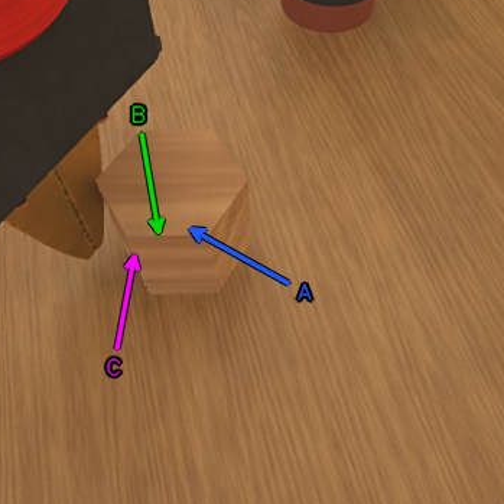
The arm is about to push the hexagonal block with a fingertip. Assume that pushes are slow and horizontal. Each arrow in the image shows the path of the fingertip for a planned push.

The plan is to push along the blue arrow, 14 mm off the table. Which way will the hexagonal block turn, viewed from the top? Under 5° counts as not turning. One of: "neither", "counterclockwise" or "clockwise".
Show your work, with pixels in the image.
The push goes from [287, 282] to [191, 229].
In the image, it goes mostly left.
The center of mass is at [180, 215]. Projected to the push's height, it's at [182, 224].
The push's line passes through the center of mass.
Pushing left, through the center of mass, slides it with almost no turn.
Answer: neither
